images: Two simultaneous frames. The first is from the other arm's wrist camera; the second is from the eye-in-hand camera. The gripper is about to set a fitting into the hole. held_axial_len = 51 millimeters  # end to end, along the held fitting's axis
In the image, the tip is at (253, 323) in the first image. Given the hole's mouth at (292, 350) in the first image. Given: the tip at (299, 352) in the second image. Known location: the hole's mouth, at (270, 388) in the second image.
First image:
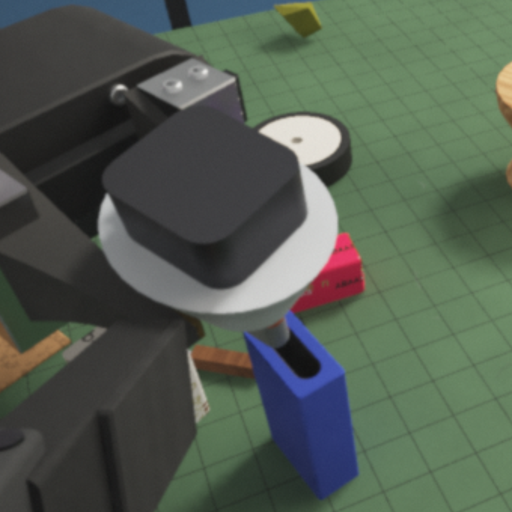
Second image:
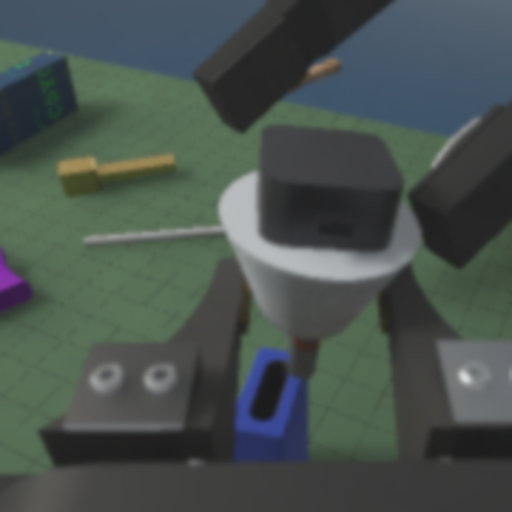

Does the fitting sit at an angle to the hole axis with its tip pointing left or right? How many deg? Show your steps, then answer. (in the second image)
Tip at (299, 352)
50 mm back along its center line: (328, 159)
If it were straight, that would be at (297, 171)
The difference has a component of 32.7 px right
At about 5.18 px/mm, that's 32.7 / 5.18 = 6.3 mm
Its top leans asin(6.3 / 50) = 7° that way, so its tip points left
=> 7° left

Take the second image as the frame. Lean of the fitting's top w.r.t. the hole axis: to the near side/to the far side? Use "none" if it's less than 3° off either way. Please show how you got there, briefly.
Tip at (299, 352)
50 mm back along its center line: (328, 159)
If it were straight, that would be at (297, 171)
The difference has a component of 14.6 px to the far side
At about 2.63 px/mm, that's 14.6 / 2.63 = 5.6 mm
Its top leans asin(5.6 / 50) = 6° that way, so its tip points to the near side
=> far side

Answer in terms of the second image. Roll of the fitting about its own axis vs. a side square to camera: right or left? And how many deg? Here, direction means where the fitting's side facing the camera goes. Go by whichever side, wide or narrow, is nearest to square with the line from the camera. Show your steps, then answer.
Across its tip, its midline runs from (287, 351) to (311, 352)
Square to the camera, that would run from (287, 350) to (311, 354)
So it's rolled about 10° right
=> 10° right

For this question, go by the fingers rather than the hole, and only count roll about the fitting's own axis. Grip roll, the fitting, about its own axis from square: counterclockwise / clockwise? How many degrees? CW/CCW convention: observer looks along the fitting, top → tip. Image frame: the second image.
4° counterclockwise

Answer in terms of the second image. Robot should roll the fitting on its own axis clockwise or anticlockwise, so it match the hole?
clockwise

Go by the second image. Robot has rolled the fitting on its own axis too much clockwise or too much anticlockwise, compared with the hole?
anticlockwise

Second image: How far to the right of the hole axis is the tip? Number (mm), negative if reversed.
7.5

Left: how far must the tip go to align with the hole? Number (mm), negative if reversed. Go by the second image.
7.5
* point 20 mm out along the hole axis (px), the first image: (280, 295)
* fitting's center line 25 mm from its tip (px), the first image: (231, 258)
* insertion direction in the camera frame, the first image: [0.02, 0.71, 0.71]
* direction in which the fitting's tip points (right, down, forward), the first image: [0.00, 0.58, 0.81]
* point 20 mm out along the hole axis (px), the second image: (267, 334)
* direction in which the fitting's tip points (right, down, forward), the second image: [-0.13, 0.83, 0.54]
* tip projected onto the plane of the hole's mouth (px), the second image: (300, 394)
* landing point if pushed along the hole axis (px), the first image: (264, 365)

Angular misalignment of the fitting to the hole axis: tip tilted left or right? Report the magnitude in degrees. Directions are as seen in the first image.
2° right

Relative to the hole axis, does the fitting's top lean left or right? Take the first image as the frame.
left
